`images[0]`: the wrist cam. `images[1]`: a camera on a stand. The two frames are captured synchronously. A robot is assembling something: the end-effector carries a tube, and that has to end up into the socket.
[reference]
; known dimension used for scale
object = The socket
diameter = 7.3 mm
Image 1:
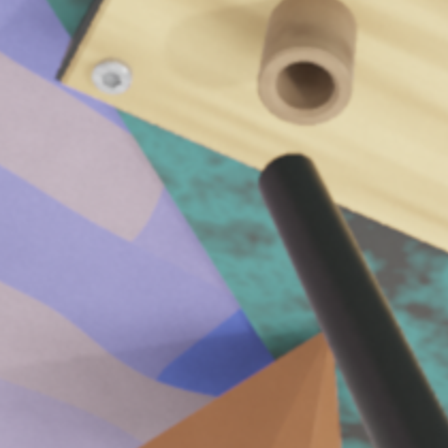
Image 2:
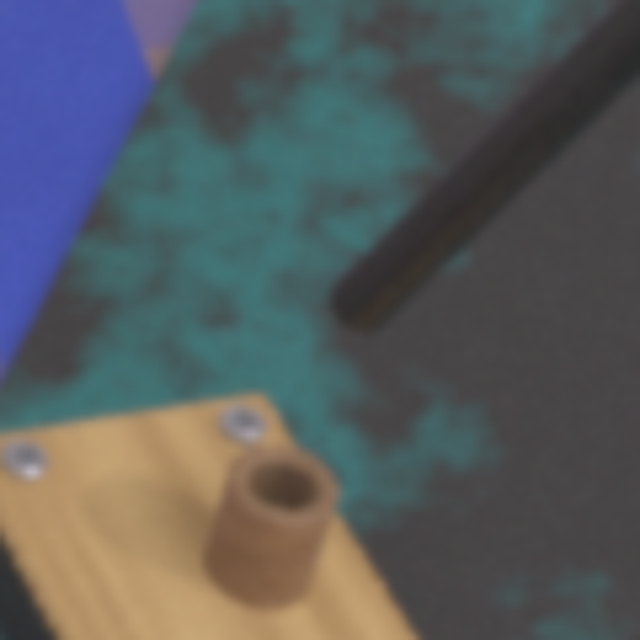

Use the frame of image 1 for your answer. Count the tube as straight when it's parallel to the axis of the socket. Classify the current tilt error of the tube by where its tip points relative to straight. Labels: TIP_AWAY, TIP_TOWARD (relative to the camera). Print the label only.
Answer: TIP_AWAY
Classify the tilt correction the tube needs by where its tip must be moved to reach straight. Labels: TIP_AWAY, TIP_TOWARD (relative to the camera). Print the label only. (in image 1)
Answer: TIP_TOWARD
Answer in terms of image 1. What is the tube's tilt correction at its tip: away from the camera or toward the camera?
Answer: The tip needs 6.3° toward the camera.
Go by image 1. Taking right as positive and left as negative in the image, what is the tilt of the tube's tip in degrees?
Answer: -20.3°
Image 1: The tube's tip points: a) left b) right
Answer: a
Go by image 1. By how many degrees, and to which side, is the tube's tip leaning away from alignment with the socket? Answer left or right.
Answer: 20.3 degrees, left
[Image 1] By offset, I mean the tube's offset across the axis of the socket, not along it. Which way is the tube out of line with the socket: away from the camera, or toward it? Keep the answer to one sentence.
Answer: It is out of line toward the camera.
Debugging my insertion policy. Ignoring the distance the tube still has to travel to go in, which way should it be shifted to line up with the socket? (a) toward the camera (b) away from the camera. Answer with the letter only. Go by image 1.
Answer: b
